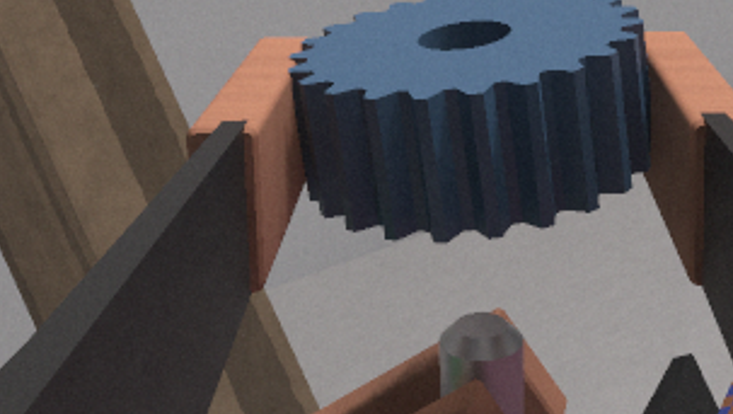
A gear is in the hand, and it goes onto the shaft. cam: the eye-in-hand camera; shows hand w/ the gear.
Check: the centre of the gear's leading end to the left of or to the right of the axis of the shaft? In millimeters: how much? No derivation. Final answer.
0 mm
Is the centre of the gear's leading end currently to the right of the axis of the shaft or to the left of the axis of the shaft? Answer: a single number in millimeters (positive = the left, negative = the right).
0
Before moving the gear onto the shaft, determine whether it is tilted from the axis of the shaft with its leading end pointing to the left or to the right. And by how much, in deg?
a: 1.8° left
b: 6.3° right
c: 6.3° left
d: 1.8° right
b
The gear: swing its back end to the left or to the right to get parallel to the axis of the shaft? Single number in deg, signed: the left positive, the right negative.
-6.3
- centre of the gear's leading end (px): (480, 159)
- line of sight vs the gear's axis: 67.3°
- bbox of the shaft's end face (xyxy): [454, 312, 508, 338]
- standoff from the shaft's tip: 24 mm
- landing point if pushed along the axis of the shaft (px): (483, 345)
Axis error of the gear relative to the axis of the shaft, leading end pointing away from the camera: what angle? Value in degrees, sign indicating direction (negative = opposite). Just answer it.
3.3
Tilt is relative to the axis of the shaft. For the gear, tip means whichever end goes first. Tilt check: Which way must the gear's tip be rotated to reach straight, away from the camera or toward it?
The tip must be rotated 3.3° toward the camera.
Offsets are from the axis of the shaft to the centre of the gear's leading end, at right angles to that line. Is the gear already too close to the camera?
Yes
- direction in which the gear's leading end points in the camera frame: [0.13, 0.97, 0.20]
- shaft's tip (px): (481, 325)
